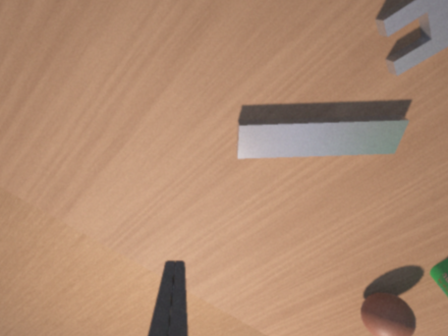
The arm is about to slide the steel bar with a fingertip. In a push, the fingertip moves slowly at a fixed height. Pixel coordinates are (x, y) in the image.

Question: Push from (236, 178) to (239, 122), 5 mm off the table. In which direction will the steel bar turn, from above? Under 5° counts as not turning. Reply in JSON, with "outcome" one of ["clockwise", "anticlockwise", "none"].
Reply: {"outcome": "clockwise"}
